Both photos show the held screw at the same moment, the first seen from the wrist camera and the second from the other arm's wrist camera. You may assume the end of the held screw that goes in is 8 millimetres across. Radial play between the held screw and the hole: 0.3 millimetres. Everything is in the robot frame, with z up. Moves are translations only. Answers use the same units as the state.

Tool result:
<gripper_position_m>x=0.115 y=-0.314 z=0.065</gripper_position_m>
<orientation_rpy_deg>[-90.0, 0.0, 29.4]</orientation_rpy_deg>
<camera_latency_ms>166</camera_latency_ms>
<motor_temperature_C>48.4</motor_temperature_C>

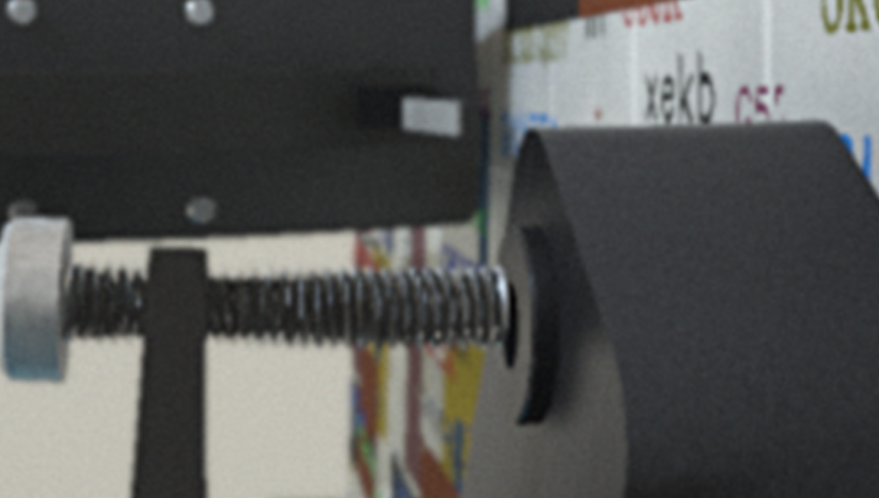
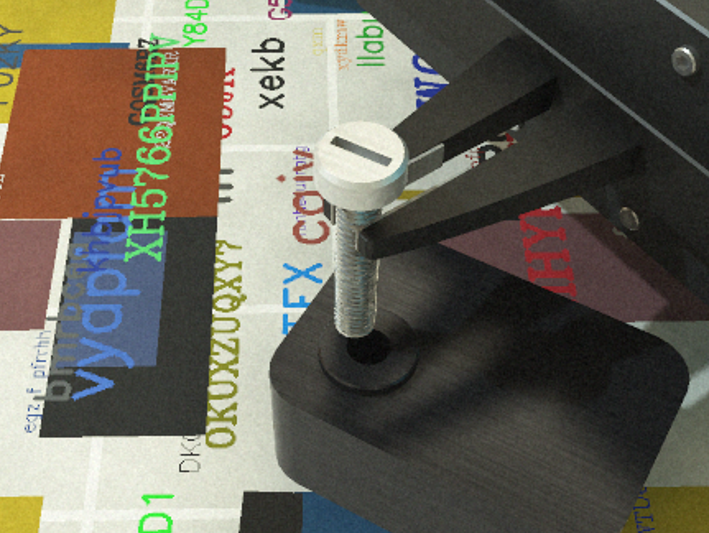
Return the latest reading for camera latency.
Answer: 166 ms
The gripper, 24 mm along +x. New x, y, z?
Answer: x=0.139 y=-0.314 z=0.065
